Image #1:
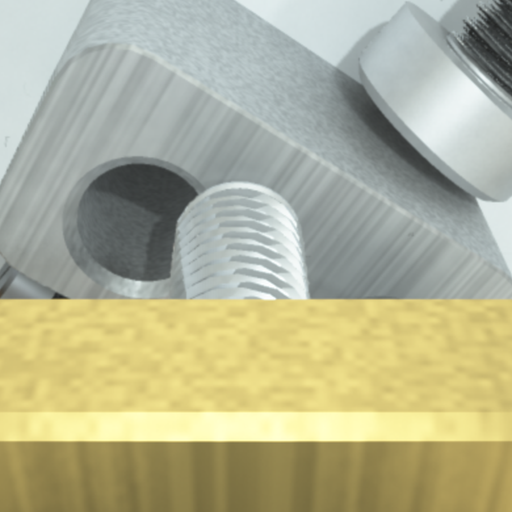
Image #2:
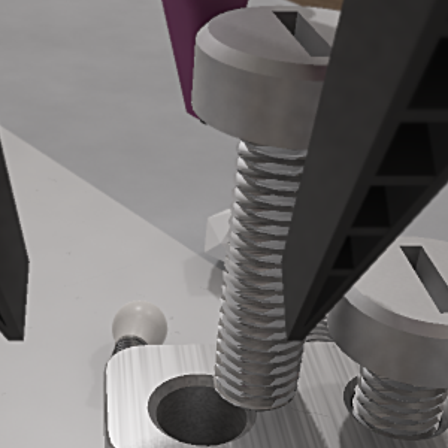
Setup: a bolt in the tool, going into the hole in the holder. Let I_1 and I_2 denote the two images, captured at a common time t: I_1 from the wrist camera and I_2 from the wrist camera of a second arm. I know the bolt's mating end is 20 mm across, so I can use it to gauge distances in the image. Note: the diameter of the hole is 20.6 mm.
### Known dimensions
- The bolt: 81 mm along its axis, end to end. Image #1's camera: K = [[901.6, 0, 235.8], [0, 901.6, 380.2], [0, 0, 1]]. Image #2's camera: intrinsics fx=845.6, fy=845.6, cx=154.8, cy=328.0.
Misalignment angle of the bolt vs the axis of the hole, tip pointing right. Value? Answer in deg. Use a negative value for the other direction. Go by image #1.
0

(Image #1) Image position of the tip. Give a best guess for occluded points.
(238, 236)

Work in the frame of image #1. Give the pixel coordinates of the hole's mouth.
(141, 231)

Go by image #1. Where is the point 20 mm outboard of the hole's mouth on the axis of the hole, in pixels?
(129, 300)

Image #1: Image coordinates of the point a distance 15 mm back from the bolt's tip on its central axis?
(239, 288)

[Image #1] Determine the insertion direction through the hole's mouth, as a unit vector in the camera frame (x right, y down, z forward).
[0.00, -0.61, 0.79]

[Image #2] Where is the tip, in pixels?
(254, 385)

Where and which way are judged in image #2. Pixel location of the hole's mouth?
(202, 408)

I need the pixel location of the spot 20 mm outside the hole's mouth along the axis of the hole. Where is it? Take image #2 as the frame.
(208, 336)

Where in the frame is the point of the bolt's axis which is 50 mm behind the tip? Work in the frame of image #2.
(281, 191)

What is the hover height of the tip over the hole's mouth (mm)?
0.3 mm

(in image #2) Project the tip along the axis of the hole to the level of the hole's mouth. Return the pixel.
(254, 386)

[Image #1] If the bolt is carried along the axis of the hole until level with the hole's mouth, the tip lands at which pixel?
(238, 236)

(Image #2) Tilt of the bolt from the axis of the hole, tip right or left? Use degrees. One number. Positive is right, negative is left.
-1

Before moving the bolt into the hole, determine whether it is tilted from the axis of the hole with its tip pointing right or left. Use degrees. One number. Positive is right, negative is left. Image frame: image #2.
-1
